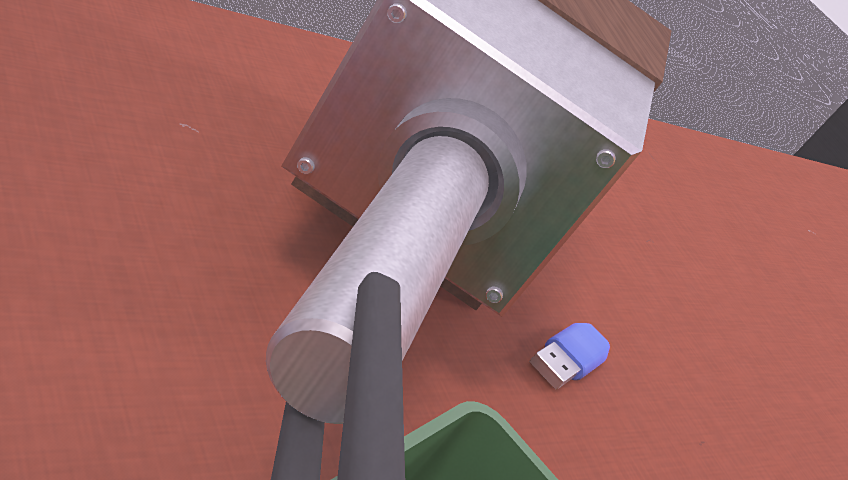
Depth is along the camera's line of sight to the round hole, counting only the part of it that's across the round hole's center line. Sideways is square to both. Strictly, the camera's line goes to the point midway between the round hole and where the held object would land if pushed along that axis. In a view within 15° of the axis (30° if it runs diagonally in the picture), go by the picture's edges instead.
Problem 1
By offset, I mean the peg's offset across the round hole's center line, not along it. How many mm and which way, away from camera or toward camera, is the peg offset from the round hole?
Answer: 1 mm toward the camera.
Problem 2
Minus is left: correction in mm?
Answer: 1 mm
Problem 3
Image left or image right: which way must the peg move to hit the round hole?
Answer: Image right
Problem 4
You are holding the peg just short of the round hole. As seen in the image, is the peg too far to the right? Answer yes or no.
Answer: No
